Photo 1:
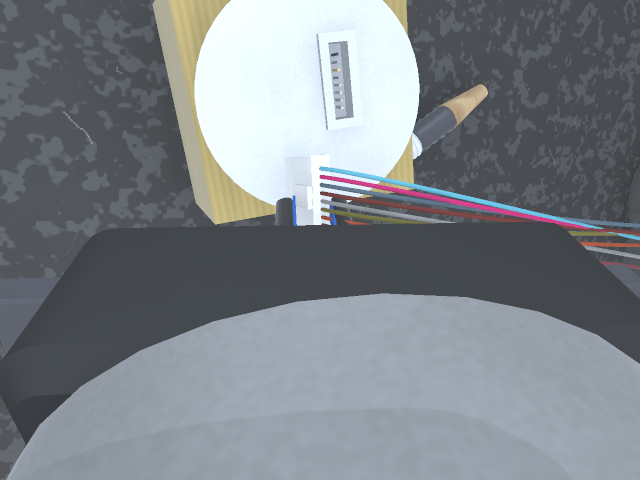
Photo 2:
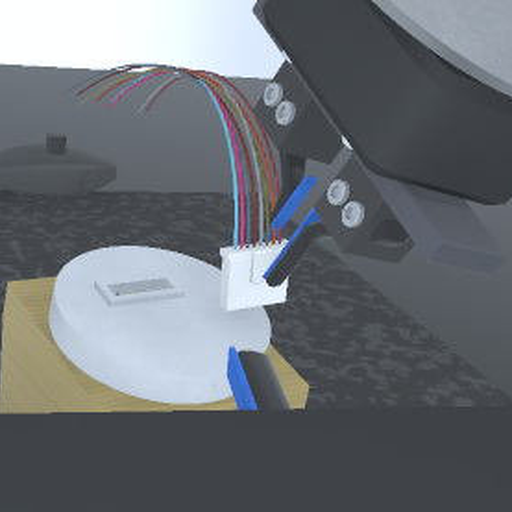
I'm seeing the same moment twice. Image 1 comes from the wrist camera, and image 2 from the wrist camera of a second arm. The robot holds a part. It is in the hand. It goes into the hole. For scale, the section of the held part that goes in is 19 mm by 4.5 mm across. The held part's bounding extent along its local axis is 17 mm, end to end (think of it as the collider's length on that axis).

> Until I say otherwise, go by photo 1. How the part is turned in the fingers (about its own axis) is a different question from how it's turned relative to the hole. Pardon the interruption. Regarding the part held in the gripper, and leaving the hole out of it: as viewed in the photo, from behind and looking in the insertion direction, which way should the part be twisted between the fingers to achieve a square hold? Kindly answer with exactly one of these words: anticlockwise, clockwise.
clockwise
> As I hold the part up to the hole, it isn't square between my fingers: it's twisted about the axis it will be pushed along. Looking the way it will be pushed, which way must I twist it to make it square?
Clockwise
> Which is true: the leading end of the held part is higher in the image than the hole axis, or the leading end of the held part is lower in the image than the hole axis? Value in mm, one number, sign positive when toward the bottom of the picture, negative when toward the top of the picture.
+29.2
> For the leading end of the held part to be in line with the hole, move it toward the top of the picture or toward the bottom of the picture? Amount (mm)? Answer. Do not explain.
29.2 mm up
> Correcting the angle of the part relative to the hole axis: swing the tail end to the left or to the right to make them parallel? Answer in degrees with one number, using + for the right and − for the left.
-13.1
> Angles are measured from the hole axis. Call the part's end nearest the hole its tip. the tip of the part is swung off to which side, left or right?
left
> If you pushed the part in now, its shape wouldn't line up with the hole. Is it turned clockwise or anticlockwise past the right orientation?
It's turned clockwise past it.
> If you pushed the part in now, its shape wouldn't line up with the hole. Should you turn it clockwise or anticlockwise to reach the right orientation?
Turn it anticlockwise.
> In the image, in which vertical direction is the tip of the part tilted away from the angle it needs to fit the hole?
Down
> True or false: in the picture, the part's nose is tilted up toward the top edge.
False
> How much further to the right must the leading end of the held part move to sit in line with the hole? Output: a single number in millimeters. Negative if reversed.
+14.2
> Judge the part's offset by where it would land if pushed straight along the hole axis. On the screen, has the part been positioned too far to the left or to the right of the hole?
It has been positioned too far to the left.
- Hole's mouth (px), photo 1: [341, 81]
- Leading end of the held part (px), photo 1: [293, 191]
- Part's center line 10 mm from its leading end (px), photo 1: [308, 194]
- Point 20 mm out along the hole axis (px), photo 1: [366, 80]
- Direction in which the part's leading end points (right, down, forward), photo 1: [-0.45, -0.18, 0.87]
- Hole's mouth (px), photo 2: [140, 286]
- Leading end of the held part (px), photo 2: [252, 304]
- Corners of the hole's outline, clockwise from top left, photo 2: [106, 284], [165, 277], [174, 288], [114, 295]
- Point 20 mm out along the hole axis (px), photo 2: [156, 225]
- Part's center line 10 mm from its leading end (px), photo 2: [255, 271]
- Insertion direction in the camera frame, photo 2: [-0.20, 0.73, 0.65]
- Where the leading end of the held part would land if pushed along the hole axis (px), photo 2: [250, 310]
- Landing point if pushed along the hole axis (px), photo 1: [292, 189]
